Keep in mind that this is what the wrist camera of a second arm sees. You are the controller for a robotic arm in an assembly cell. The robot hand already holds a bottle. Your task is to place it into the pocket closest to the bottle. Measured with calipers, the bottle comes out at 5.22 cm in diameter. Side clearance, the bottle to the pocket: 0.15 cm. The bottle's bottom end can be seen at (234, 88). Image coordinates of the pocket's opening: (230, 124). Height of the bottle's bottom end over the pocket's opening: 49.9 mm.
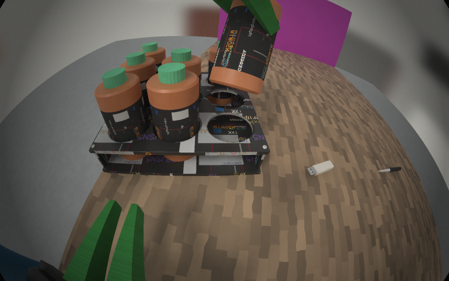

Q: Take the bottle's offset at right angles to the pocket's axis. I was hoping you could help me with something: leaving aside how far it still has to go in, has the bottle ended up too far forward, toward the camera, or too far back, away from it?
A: forward
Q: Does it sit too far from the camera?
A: No.
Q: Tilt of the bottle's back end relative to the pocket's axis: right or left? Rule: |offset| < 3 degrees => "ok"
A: right
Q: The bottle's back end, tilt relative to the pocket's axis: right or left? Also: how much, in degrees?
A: right, 7 degrees
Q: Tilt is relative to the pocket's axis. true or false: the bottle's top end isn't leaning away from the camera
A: false
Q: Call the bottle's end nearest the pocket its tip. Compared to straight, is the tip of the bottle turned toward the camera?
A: Yes
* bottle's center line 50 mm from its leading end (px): (247, 41)
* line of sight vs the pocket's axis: 51 degrees
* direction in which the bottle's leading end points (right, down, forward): [-0.26, 0.92, 0.31]
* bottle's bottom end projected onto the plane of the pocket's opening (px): (228, 126)
